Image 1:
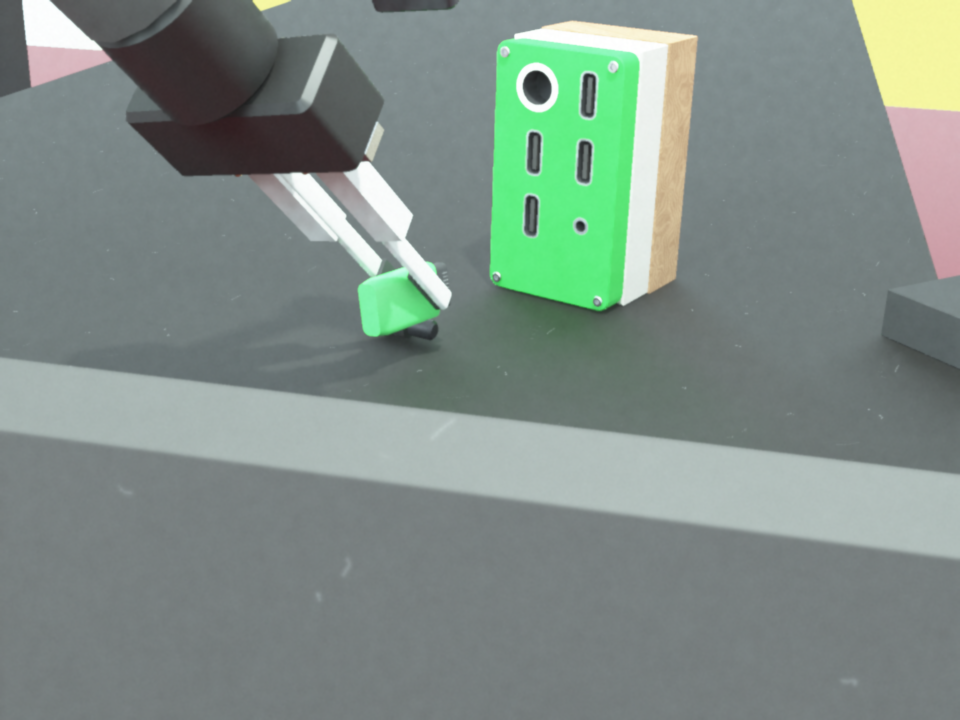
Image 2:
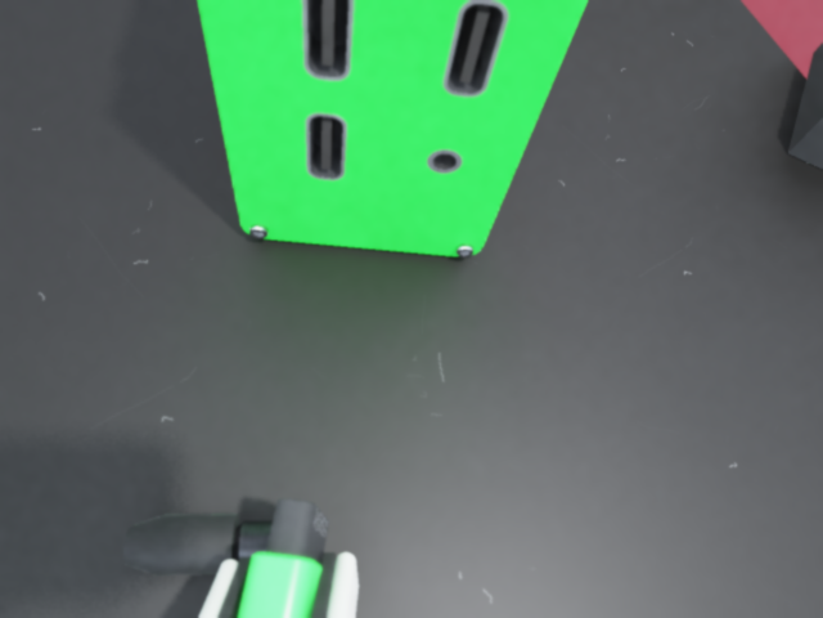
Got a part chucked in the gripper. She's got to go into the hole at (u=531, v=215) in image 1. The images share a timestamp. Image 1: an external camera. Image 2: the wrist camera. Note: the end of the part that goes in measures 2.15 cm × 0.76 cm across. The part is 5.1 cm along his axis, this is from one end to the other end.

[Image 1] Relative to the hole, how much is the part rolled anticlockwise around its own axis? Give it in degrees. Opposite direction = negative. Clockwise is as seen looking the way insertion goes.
10

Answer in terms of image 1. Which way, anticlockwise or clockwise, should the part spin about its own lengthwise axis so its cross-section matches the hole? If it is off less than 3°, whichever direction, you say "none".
clockwise

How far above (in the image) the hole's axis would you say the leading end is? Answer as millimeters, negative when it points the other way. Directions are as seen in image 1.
-14.2

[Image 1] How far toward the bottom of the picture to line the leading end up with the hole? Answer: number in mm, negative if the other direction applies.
-14.2

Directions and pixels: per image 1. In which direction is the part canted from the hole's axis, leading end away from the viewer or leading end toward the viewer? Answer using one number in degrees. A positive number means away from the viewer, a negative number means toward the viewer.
-5

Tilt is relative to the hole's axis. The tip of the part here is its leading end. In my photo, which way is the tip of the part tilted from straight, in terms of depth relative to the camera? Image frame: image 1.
Toward the camera

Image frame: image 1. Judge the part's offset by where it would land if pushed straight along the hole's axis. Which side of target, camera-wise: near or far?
Far.

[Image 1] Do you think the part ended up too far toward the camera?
No

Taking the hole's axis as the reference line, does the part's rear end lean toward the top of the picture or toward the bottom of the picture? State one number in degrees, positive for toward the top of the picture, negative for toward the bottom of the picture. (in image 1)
3

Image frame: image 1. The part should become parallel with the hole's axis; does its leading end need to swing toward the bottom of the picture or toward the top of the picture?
up
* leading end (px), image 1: x=443, y=284
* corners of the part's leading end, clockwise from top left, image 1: x=434, y=261, x=446, y=262, x=451, y=306, x=439, y=305
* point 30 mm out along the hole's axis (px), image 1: x=499, y=228
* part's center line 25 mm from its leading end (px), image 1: x=407, y=296
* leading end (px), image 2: x=305, y=510
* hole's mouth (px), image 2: x=326, y=148
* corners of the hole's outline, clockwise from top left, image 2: x=309, y=114, x=343, y=118, x=340, y=179, x=310, y=176
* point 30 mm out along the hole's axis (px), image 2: x=314, y=251
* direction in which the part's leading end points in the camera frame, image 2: [0.12, -0.87, 0.48]
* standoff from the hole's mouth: 83.4 mm
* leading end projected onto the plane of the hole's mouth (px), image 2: x=337, y=187
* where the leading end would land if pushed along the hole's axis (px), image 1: x=535, y=243
